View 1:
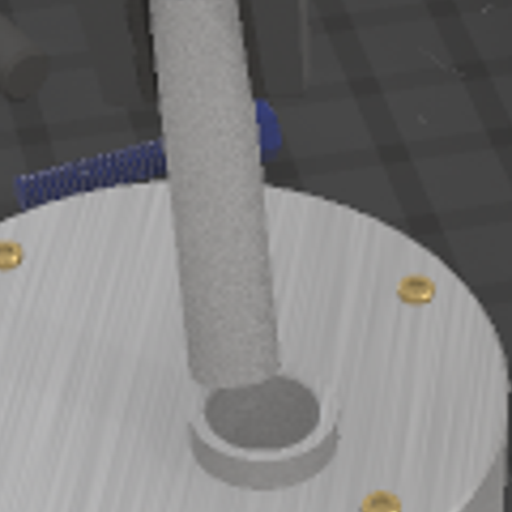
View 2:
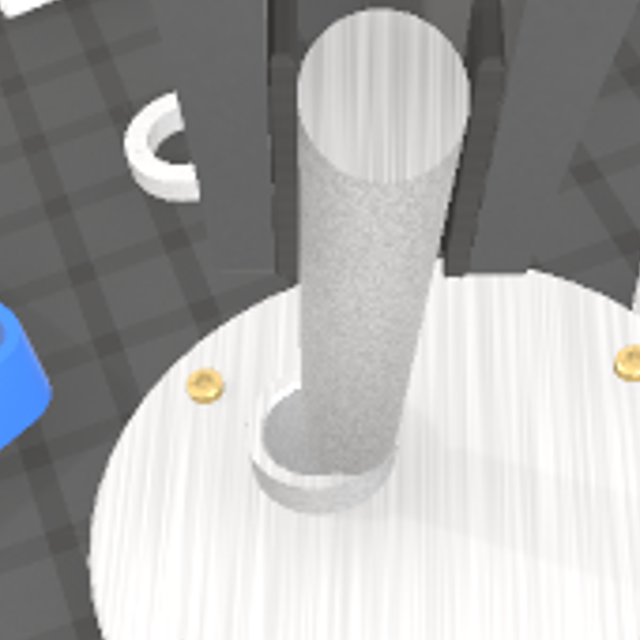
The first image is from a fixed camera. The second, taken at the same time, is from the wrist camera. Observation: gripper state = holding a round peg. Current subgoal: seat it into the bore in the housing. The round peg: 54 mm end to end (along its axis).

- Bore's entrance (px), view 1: (263, 409)
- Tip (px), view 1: (235, 369)
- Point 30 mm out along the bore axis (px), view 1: (261, 238)
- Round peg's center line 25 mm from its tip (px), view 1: (217, 196)
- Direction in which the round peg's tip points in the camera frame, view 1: [0.08, 0.95, 0.31]
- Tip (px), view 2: (349, 426)
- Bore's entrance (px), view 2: (319, 425)
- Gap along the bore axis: 3.5 mm
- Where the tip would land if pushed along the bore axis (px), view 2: (351, 446)
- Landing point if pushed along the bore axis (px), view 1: (235, 388)

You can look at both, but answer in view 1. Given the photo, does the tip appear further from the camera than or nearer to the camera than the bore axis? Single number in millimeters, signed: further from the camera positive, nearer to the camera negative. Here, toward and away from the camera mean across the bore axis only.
4.2

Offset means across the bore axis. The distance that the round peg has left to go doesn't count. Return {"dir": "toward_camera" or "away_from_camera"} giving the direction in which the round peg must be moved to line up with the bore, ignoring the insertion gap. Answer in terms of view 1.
{"dir": "toward_camera"}

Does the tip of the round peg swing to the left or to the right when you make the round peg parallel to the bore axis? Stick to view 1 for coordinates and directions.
Left

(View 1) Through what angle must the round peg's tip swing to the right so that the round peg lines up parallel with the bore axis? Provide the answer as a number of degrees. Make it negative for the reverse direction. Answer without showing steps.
-5

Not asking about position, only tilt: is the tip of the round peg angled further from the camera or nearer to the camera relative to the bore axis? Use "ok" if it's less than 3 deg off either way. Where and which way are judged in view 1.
Nearer

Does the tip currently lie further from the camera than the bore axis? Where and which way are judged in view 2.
No

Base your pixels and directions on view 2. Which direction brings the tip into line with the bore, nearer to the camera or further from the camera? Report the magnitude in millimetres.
4.2 mm further
